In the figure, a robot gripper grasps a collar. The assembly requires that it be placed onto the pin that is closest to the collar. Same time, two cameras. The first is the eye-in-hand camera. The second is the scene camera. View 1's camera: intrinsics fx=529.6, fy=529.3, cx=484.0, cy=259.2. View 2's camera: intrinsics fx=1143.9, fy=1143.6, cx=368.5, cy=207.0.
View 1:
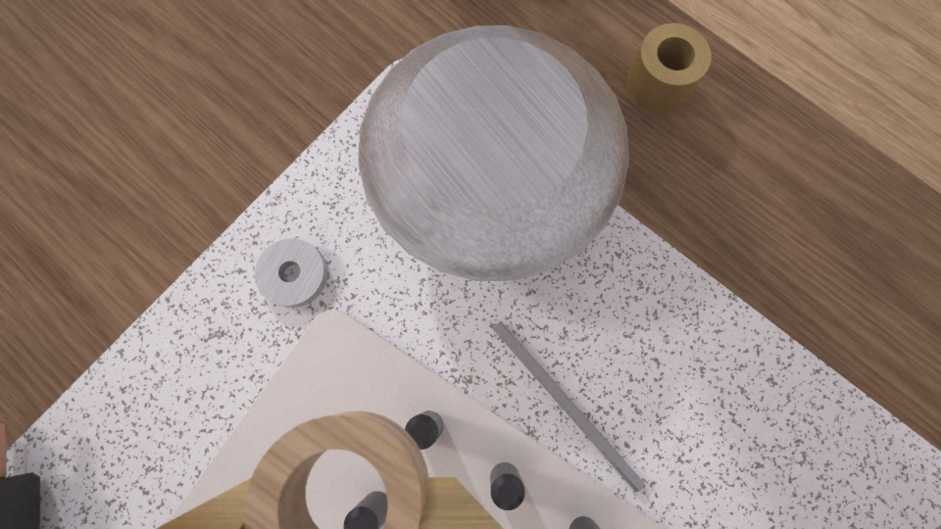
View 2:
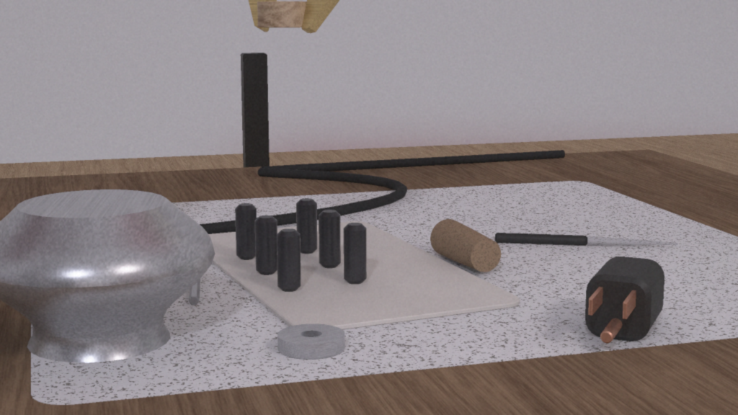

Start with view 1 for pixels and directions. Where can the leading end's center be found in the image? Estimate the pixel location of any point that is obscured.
(353, 490)

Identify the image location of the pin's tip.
(420, 432)

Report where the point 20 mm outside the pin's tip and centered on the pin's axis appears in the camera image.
(411, 439)

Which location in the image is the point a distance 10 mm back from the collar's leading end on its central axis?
(333, 506)

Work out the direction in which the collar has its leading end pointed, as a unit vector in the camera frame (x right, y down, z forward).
[0.00, 0.22, 0.97]

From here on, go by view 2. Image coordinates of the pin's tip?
(288, 230)

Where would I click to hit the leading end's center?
(283, 26)

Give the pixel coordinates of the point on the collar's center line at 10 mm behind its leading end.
(283, 3)

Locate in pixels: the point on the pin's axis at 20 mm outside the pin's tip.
(287, 185)

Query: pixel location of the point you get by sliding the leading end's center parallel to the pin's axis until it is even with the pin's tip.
(287, 229)

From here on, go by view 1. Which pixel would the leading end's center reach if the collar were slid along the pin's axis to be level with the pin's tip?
(423, 432)
